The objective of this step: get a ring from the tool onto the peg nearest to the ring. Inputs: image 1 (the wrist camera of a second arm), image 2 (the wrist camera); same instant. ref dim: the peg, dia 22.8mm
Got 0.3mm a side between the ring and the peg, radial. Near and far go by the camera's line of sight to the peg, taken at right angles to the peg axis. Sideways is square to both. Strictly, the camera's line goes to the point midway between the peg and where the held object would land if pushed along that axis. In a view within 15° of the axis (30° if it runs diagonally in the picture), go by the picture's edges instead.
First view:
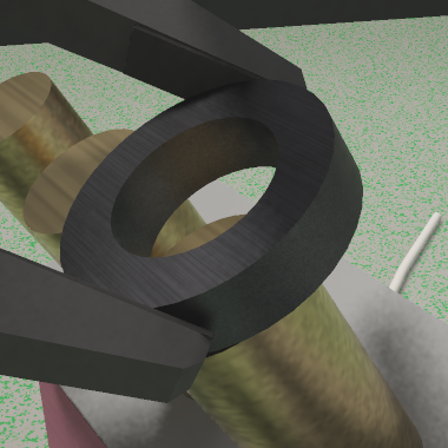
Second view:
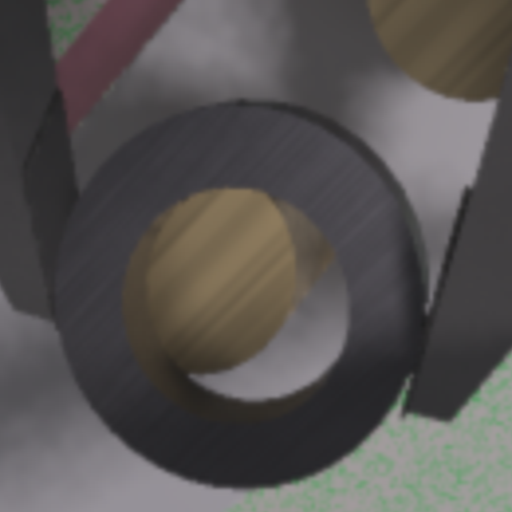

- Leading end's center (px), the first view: (228, 232)
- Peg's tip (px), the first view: (214, 282)
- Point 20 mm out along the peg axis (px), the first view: (132, 176)
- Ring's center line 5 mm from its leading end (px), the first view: (210, 207)
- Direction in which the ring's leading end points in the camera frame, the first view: [0.39, 0.69, 0.61]
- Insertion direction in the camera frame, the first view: [0.39, 0.69, 0.61]
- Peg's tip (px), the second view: (192, 271)
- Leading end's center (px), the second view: (251, 292)
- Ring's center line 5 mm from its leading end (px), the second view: (242, 302)
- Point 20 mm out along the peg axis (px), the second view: (144, 309)
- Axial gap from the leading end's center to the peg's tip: 2 mm
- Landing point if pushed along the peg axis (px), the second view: (253, 290)
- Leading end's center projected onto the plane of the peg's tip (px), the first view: (233, 239)
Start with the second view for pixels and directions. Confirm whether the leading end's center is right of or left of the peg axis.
Right
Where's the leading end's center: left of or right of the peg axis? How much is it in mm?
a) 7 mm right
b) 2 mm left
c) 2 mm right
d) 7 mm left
a
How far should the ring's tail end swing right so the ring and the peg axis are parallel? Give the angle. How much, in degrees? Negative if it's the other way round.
0
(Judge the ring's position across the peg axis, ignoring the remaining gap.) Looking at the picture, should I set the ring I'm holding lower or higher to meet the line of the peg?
higher
